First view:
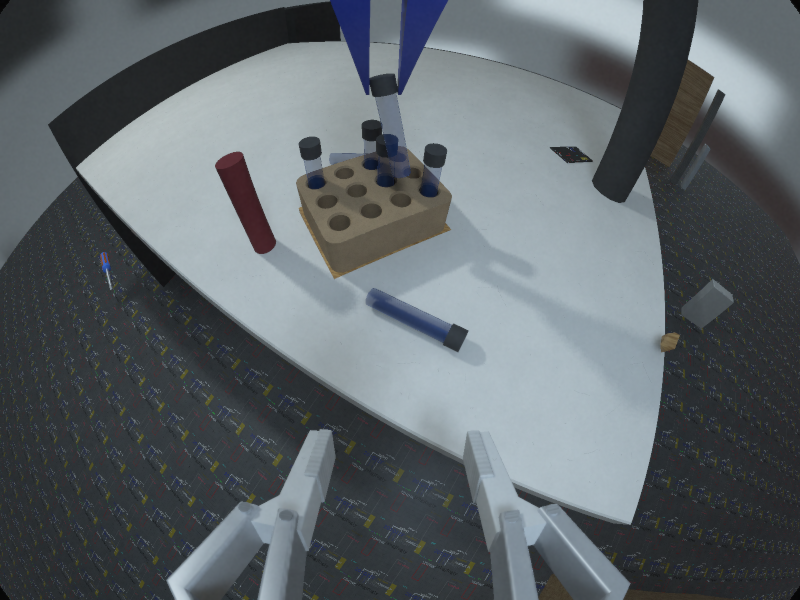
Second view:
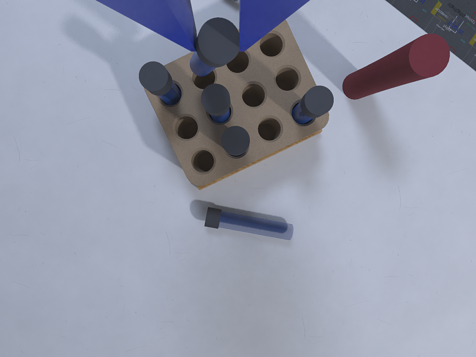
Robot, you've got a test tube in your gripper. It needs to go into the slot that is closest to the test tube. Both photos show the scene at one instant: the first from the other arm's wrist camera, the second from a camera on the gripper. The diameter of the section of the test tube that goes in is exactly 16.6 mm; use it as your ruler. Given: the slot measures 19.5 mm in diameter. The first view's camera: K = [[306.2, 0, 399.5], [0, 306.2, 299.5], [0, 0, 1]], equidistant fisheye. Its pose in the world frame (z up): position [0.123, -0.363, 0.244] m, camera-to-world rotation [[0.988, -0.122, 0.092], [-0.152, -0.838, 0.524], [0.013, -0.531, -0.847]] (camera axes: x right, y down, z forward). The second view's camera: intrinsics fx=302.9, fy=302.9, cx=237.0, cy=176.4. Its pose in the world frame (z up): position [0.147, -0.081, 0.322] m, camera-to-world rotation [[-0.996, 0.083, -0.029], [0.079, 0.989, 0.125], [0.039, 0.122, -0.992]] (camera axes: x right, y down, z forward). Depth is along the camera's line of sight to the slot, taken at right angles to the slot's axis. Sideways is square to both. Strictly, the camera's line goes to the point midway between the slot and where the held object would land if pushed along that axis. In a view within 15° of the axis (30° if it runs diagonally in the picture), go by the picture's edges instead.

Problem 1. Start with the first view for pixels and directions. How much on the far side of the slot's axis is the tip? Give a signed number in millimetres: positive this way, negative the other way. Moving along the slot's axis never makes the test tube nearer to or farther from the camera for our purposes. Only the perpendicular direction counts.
-0.3
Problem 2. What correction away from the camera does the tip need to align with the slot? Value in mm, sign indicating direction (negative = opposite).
0.3
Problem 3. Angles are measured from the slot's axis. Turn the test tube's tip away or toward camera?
away
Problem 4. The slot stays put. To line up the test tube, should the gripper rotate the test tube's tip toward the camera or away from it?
Rotate the tip 10° away from the camera.
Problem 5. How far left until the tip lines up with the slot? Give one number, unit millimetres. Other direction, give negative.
-1.6
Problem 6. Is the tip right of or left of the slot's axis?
left
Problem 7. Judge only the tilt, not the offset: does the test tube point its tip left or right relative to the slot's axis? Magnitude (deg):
right, 14°
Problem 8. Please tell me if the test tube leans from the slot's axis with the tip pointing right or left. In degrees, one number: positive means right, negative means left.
14
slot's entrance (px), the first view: (401, 198)
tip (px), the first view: (401, 174)
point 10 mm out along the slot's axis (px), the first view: (402, 191)
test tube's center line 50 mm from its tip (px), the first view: (391, 122)
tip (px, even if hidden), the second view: (200, 64)
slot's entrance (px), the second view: (203, 77)
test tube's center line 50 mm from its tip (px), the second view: (209, 54)
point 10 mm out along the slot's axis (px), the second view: (202, 73)
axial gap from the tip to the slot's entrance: 31.0 mm
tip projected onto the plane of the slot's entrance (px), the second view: (205, 76)
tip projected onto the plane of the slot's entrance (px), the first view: (399, 198)
